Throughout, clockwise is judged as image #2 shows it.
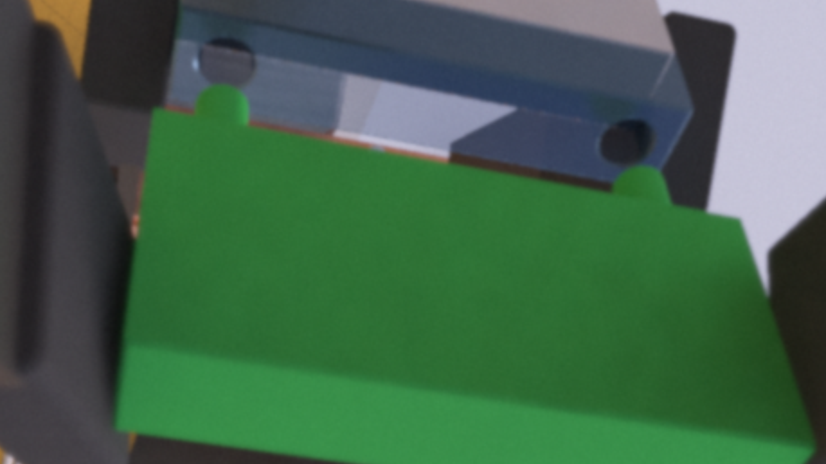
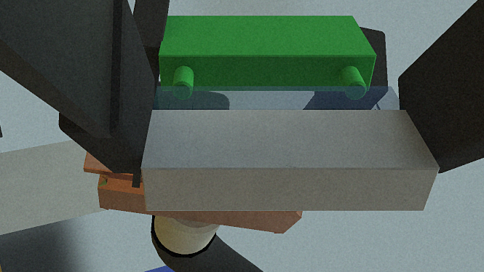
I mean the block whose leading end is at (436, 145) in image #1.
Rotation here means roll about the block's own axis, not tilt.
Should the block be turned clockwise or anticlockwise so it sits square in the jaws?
Clockwise
